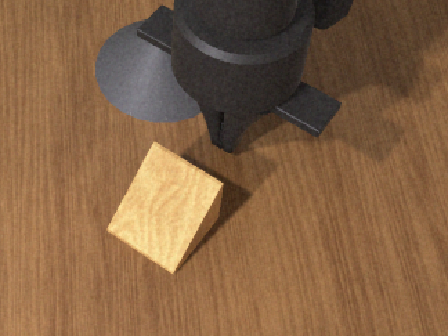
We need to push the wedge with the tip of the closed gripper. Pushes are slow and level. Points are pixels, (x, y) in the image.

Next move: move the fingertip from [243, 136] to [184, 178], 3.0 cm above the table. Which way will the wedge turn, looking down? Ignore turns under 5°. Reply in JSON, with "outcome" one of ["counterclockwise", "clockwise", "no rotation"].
{"outcome": "no rotation"}
